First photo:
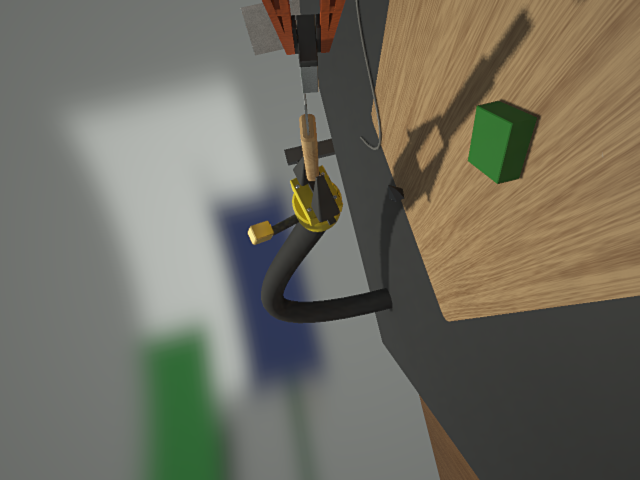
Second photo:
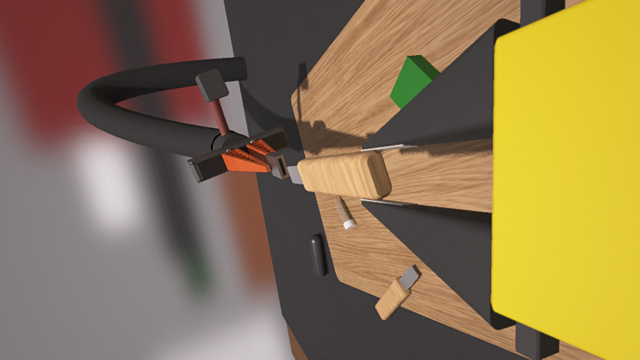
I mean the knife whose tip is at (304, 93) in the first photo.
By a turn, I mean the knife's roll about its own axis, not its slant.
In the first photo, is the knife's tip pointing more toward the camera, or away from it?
toward
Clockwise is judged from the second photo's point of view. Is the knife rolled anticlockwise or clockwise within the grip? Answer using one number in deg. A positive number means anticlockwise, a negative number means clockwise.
22
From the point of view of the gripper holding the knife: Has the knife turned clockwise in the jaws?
no
